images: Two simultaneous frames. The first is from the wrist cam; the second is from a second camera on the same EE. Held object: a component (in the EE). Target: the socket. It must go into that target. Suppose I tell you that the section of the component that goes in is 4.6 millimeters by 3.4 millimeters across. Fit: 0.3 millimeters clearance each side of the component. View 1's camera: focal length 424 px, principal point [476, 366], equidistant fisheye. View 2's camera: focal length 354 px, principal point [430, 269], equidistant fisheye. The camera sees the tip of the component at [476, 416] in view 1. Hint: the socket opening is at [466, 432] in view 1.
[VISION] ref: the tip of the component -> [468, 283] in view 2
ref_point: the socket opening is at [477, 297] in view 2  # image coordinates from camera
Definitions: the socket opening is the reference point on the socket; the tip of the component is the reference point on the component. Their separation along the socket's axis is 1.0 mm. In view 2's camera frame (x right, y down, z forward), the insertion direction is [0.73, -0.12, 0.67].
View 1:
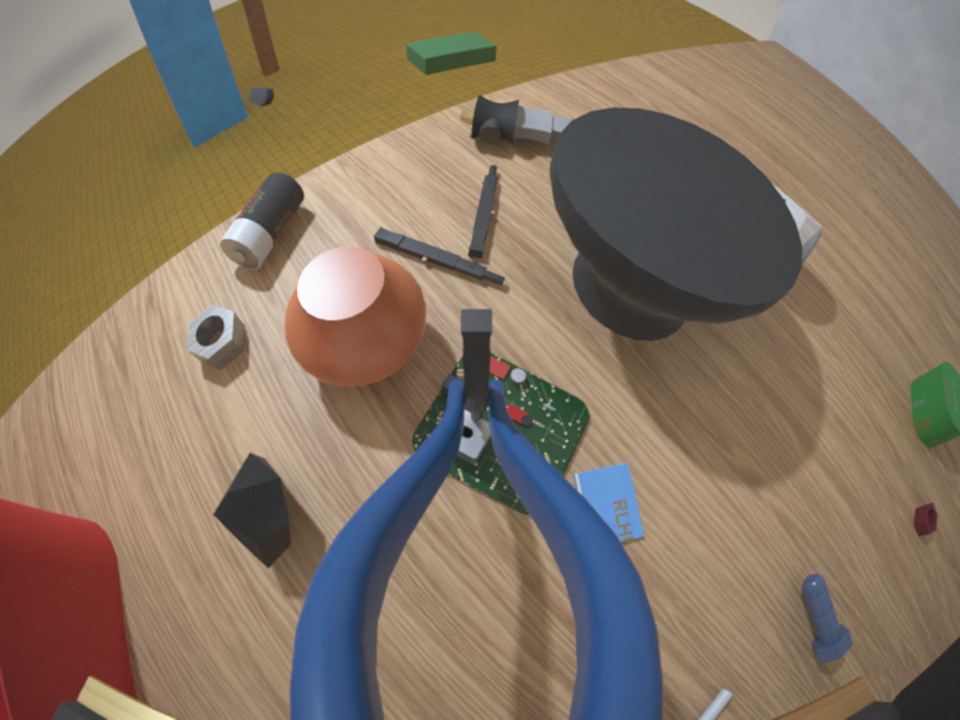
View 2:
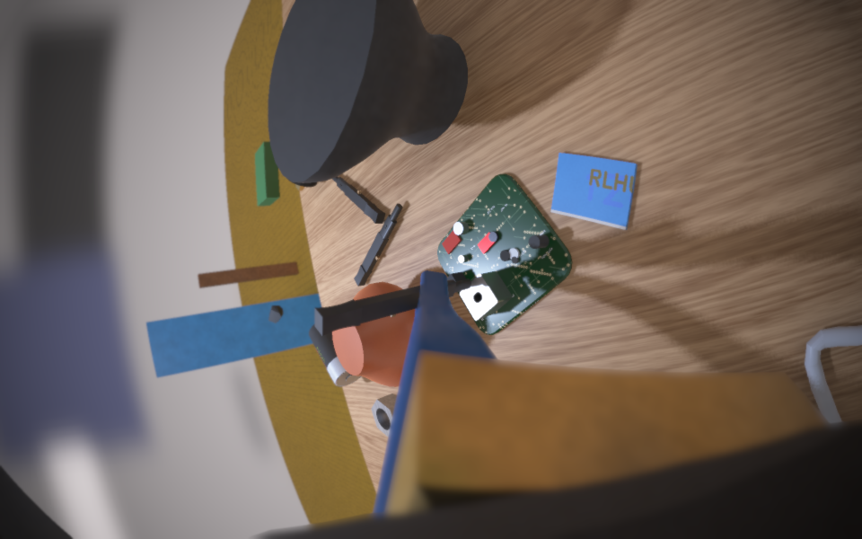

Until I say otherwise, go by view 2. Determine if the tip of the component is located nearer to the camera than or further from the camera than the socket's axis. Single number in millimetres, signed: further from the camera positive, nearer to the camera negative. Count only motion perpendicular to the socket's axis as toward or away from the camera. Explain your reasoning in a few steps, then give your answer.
View 2: tip at [468, 283], socket at [477, 297]
View 1: tip at [476, 416], socket at [466, 432]
Let g be the gap along the axis, d the offset away from view 2's camera, and s the offset downward in view 2
s ≈ -6.8 mm
In view 2 it looks 2.3 mm out along the axis: 0.66 g + 0.75 d + 0.03 s = 2.3
In view 1 it looks 3.4 mm across the axis (right is positive): -0.67 d - 0.75 s = 3.4
Solving: g = 0.9 mm, d = 2.5 mm
Answer: +2.5
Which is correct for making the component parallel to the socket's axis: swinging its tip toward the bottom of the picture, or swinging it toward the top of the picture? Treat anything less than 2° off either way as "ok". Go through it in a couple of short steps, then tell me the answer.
Tip at [468, 283]
50 mm back along its center line: [370, 308]
If it were straight, that would be at [372, 304]
The difference has a component of 3.9 px toward the bottom of the picture
At about 2.89 px/mm, that's 3.9 / 2.89 = 1.3 mm
Its rear end leans asin(1.3 / 50) = 1° that way, so its tip points toward the top of the picture
Answer: ok
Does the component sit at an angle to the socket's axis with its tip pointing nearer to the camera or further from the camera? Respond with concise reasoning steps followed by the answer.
If it were straight, the component would be seen about 42° from end-on
It's seen about 44° from end-on
Its rear end leans 44 - 42 = 2° further from the camera, so its tip points nearer to the camera
Answer: nearer
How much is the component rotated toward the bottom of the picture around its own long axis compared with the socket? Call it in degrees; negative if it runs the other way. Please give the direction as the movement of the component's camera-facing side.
-29
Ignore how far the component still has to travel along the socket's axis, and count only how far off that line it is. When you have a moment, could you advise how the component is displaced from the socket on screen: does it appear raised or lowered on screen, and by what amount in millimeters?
Raised, 6.8 mm
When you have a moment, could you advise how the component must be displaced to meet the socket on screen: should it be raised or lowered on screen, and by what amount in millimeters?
Lowered, 6.8 mm
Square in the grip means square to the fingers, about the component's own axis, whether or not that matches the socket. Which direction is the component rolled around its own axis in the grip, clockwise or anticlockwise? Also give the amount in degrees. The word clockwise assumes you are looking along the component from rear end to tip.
0°
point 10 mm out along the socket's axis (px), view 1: [466, 424]
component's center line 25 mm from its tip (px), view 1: [476, 392]
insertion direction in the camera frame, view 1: [-0.04, 0.41, 0.91]
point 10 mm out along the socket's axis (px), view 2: [462, 301]
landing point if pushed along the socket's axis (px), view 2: [469, 283]
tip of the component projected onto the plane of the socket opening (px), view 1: [476, 416]
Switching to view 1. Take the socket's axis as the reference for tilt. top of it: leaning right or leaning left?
left
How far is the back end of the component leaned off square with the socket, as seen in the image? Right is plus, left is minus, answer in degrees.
-3°
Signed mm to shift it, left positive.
3.2 mm
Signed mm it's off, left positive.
-3.2 mm
